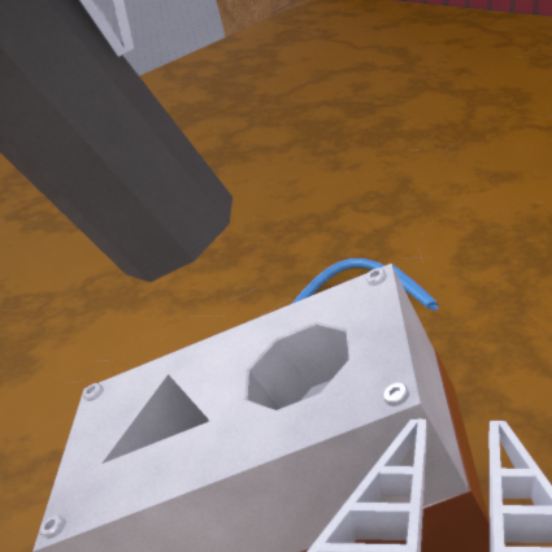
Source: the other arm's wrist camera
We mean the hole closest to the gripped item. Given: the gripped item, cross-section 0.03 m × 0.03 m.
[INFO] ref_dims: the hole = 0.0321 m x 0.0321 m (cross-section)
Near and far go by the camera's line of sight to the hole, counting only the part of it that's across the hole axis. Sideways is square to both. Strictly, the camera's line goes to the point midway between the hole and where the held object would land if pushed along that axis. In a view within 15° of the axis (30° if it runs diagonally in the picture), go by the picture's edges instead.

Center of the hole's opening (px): (296, 363)
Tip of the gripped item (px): (180, 235)
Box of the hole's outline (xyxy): [246, 324, 347, 407]
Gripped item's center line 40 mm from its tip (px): (43, 83)
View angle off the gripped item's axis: 68°
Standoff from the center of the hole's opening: 45.6 mm
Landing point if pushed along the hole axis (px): (275, 363)
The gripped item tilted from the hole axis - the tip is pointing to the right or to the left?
Right
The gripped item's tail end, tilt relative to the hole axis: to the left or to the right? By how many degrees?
Left, 5°
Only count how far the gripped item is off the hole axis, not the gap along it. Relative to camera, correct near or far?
Near
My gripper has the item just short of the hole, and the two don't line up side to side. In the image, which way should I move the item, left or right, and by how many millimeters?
Right, 4.8 mm
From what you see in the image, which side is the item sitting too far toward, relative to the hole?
The left
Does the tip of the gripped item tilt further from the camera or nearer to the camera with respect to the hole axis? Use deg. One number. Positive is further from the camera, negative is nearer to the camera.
1
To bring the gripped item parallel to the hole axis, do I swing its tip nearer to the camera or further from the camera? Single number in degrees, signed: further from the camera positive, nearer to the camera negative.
-1
